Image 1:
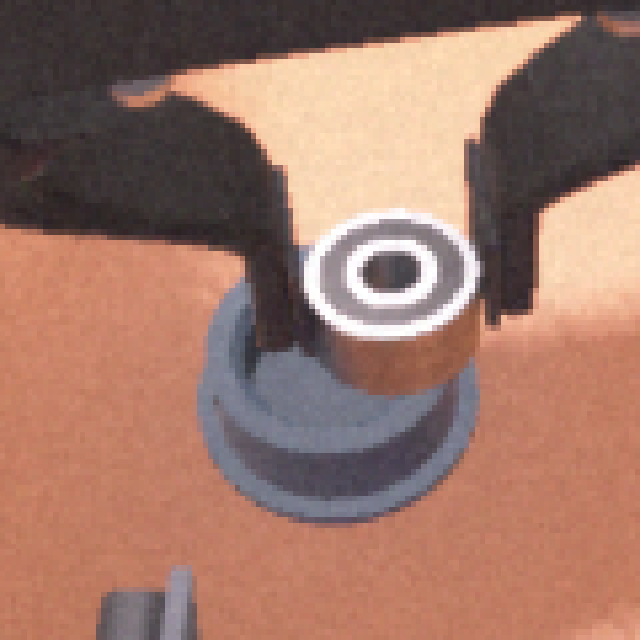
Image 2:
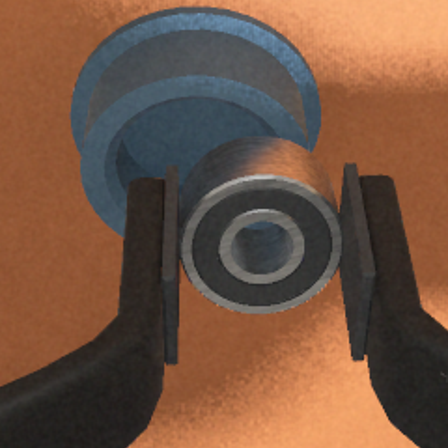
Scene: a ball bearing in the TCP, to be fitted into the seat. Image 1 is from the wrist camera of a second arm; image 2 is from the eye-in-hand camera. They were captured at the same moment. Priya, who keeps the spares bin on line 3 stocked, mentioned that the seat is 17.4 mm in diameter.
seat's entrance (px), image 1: [330, 343]
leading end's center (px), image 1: [396, 330]
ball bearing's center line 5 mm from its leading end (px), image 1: [393, 294]
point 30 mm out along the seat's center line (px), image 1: [303, 151]
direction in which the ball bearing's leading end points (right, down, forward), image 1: [0.01, 0.67, 0.75]
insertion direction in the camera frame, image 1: [0.00, 0.55, 0.84]
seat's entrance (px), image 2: [196, 171]
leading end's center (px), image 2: [257, 204]
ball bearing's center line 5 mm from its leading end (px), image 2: [260, 230]
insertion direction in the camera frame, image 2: [-0.05, -0.52, 0.85]
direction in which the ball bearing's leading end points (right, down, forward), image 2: [-0.06, -0.39, 0.92]
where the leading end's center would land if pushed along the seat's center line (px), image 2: [255, 184]
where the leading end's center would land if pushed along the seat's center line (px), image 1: [398, 349]

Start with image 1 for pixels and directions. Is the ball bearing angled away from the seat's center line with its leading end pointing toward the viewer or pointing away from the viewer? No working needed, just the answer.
toward

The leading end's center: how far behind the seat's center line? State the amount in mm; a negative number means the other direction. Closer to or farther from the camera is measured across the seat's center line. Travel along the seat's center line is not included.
-2

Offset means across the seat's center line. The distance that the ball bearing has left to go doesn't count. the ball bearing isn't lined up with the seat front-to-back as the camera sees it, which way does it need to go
back, away from the camera

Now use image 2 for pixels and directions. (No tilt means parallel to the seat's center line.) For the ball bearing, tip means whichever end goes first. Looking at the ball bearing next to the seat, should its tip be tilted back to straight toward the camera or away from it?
Its tip should be tilted back toward the camera.

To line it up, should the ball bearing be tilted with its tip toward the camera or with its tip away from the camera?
Tilt it 9° with its tip toward the camera.

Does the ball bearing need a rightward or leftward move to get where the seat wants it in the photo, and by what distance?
Leftward, 6 mm

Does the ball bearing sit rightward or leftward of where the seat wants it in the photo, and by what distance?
Rightward, 6 mm
